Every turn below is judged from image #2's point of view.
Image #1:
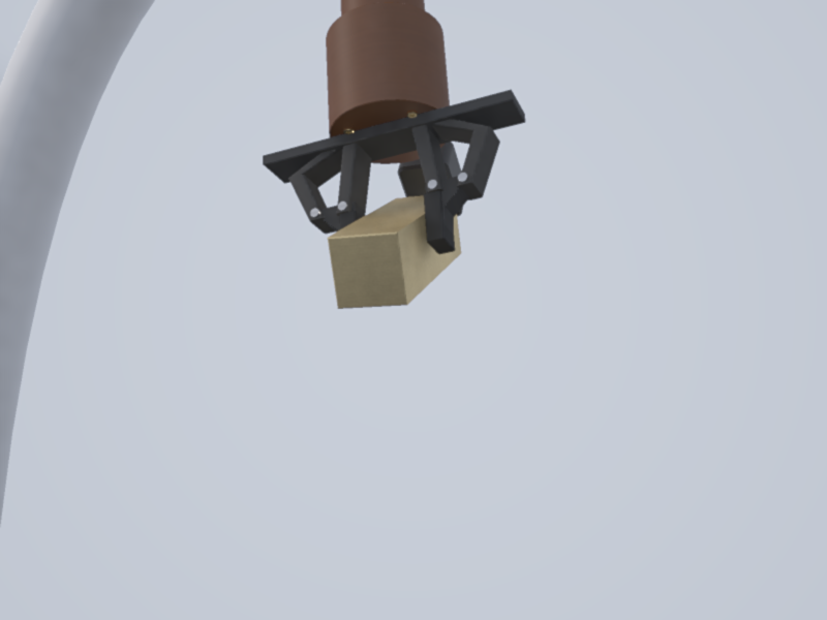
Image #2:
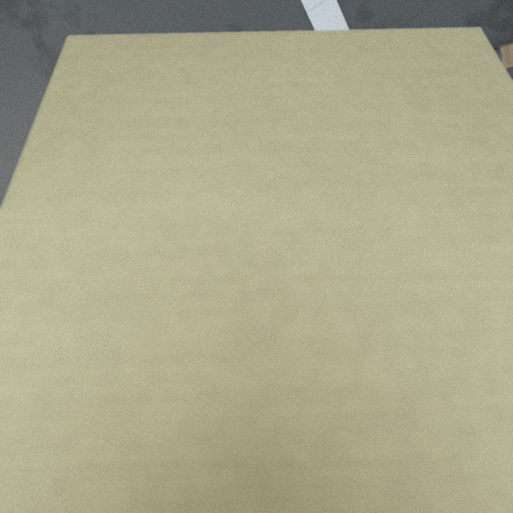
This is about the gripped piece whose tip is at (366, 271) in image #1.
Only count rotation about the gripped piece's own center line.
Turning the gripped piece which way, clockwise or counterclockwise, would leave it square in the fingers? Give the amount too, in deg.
Clockwise, 8°
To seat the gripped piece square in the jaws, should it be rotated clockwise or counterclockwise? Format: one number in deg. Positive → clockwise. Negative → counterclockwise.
8
